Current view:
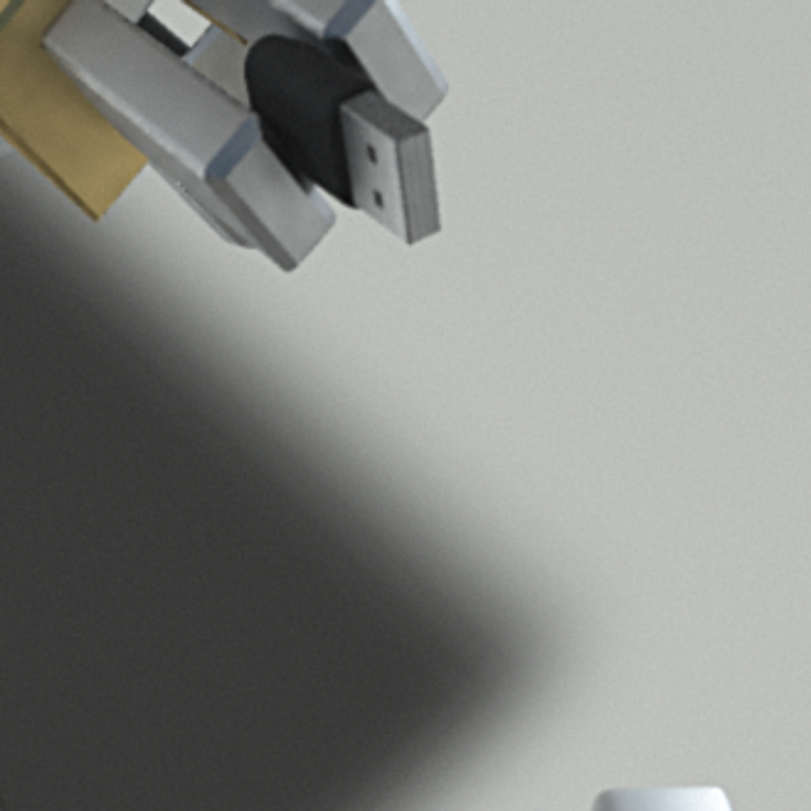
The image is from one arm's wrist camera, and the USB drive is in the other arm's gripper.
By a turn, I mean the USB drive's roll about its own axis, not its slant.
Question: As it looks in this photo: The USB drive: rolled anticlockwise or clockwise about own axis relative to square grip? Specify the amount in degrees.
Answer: 27 degrees clockwise
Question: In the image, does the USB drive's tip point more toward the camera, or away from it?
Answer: Toward
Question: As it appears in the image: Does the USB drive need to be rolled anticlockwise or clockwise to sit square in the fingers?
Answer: Anticlockwise
